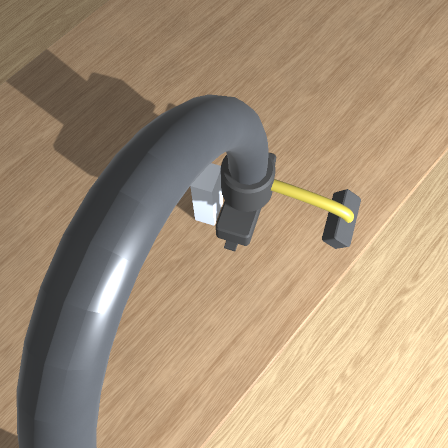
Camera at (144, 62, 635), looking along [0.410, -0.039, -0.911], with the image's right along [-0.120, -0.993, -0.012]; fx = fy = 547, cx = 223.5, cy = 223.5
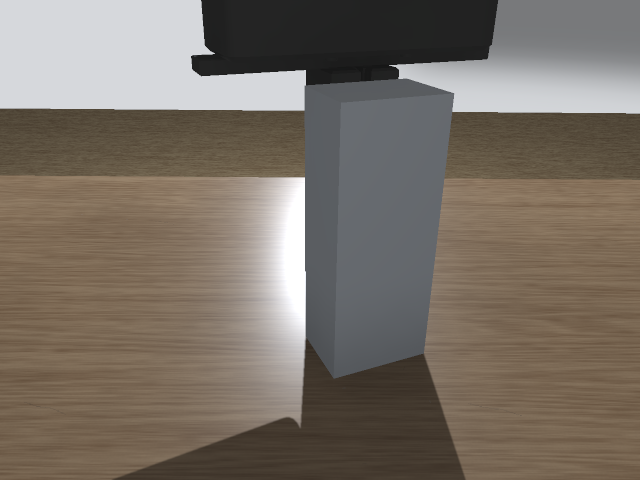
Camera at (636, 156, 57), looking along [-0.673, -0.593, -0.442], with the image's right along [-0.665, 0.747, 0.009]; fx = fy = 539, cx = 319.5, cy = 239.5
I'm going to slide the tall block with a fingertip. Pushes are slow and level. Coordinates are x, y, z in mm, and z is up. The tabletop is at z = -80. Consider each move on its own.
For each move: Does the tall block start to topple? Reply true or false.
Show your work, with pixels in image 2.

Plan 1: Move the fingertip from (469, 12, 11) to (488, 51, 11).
Center of mass: (369, 231)
Path: (327, 99) to (379, 125)
The push is 91 mm up, and the edge of the base is 15 mm past the center of mass.
Tipping takes table friction over about 0.2, and most tables have more.
Answer: true

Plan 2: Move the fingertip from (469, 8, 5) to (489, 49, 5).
Center of mass: (369, 231)
Path: (320, 113) to (372, 142)
The push is 85 mm up, and the edge of the base is 14 mm past the center of mass.
Tipping takes table friction over about 0.2, and most tables have more.
Answer: true
